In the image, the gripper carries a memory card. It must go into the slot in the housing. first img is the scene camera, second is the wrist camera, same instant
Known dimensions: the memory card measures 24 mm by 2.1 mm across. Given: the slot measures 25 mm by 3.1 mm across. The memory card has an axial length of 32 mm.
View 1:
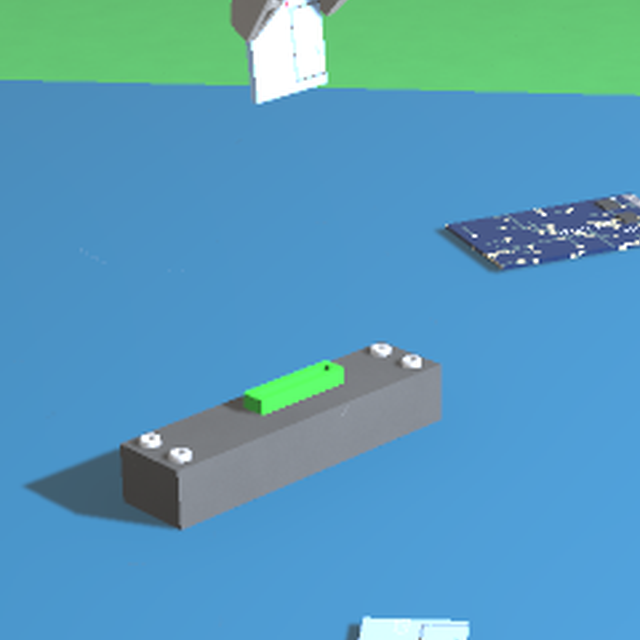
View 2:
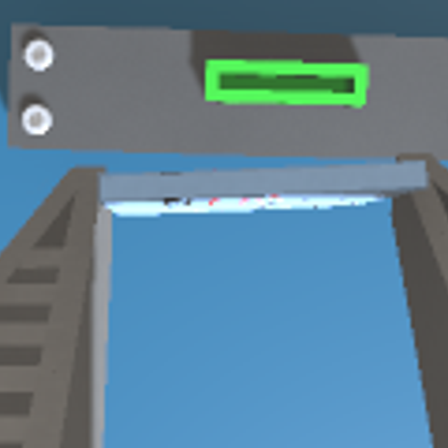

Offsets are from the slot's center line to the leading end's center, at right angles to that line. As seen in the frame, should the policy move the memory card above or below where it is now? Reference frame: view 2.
Above
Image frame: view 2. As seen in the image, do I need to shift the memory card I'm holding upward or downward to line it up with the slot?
upward
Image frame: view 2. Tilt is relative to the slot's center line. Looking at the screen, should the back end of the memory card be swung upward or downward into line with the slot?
downward
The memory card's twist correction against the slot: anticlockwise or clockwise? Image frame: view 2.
The twist correction is clockwise.
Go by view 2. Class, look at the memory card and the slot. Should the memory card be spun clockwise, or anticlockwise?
clockwise
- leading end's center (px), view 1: [289, 93]
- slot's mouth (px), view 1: [294, 380]
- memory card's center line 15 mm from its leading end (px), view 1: [284, 31]
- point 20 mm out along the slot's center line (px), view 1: [291, 309]
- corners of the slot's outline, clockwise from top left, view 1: [254, 392], [325, 364], [332, 367], [262, 395]
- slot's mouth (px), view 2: [286, 82]
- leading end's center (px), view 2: [237, 200]
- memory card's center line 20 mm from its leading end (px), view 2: [252, 190]
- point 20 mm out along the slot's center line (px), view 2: [297, 78]
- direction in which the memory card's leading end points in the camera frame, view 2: [-0.05, 0.16, 0.99]
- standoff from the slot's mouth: 84.2 mm
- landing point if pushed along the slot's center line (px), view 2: [220, 166]
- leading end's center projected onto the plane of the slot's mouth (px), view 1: [300, 410]
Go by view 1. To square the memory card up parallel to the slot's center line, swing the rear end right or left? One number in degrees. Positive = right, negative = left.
3.4
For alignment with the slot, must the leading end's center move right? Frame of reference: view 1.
no
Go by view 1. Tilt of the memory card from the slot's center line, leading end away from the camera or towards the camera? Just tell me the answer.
towards
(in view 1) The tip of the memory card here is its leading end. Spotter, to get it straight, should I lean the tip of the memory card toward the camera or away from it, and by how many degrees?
Away from the camera, 5.7°
